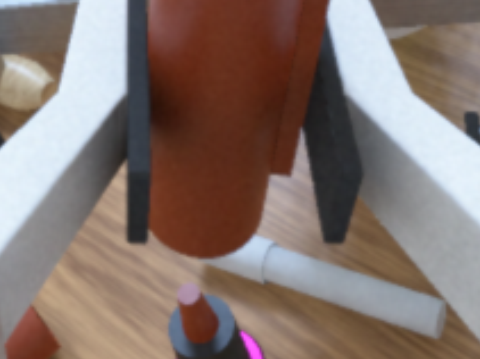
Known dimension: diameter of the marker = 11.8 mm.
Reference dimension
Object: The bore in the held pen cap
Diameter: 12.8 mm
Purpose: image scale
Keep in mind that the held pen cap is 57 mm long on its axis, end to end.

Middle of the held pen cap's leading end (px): (201, 204)
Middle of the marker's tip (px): (188, 293)
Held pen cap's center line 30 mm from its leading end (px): (219, 52)
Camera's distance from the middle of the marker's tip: 15.2 cm
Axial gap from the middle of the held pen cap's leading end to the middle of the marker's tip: 24.3 mm
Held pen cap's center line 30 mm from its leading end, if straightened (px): (145, 43)
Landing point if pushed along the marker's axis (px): (236, 305)

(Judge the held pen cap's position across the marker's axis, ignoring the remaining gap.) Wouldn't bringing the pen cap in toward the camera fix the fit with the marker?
No

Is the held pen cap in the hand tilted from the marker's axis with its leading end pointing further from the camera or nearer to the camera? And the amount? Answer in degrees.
Further, 9°

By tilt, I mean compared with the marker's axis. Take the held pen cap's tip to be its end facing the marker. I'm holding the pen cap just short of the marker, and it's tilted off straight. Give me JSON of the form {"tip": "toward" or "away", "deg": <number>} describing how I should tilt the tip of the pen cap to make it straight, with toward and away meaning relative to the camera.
{"tip": "toward", "deg": 9}
